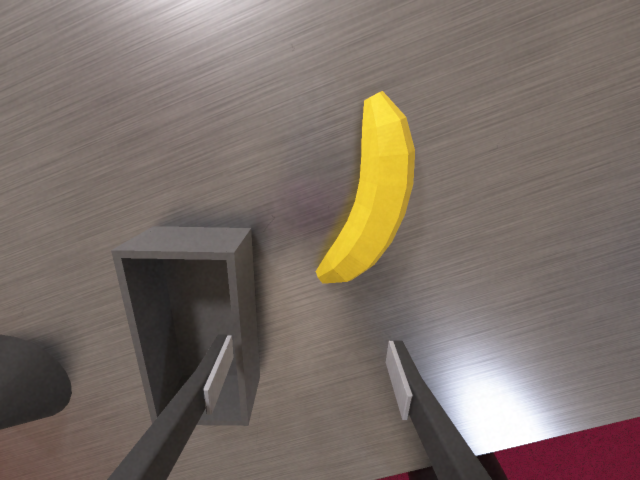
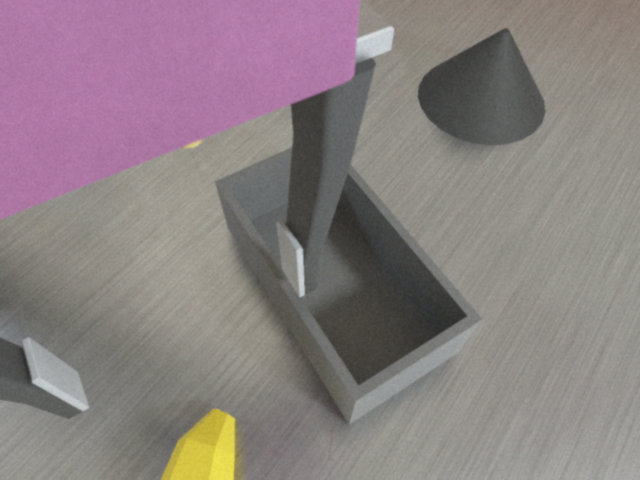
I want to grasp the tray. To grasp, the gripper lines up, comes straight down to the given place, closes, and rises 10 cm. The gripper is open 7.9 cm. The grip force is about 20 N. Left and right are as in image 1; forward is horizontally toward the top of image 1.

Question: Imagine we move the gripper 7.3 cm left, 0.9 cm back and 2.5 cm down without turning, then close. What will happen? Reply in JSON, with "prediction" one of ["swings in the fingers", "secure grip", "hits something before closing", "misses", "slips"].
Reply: {"prediction": "secure grip"}

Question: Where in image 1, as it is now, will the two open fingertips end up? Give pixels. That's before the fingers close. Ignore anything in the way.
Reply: [124, 330] and [256, 334]

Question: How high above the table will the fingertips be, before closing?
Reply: 2.3 cm

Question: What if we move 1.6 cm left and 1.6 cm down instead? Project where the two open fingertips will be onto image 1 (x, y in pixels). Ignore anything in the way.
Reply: [212, 326] and [352, 331]

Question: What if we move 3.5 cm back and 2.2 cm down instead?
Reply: [248, 367] and [375, 371]

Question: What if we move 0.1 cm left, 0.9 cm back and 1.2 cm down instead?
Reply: [238, 345] and [379, 350]

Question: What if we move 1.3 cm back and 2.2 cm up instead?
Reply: [222, 402] and [395, 407]
